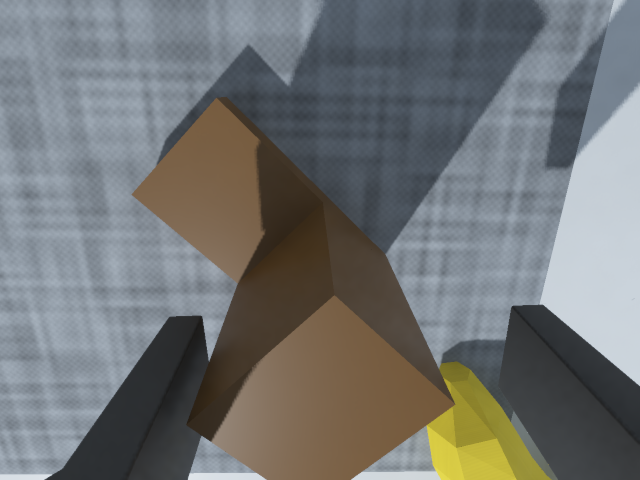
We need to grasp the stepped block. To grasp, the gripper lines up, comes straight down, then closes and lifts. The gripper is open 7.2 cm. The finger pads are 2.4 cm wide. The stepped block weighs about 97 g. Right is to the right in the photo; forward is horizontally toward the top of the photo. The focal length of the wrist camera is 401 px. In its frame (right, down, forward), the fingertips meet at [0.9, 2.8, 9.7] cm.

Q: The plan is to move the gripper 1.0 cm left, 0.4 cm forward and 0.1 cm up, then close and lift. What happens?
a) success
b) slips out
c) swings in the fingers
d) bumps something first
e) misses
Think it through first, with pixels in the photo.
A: Open fingertips: [161, 347] and [465, 337]
Their height above the table: 4.8 cm
Way in: clear.
The fingers overlap it by 2.3 cm from their tips.
Width at the pads: 4.8 cm
Once gripped, the pads press on it head-on.
Weight: about 97 g
Center of mass: [297, 285], 0.8 cm horizontally from the middle of where it's gripped
The pads can hold that.
Answer: a

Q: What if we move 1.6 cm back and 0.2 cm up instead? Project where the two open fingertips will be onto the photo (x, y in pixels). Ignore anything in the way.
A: [212, 416] and [497, 406]

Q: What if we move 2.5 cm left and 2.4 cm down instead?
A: [140, 309] and [383, 301]

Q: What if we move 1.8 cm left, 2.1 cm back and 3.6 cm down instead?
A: [186, 345] and [395, 338]

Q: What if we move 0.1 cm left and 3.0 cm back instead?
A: [214, 452] and [481, 442]

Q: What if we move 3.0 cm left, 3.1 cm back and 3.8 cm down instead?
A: [157, 365] and [359, 358]
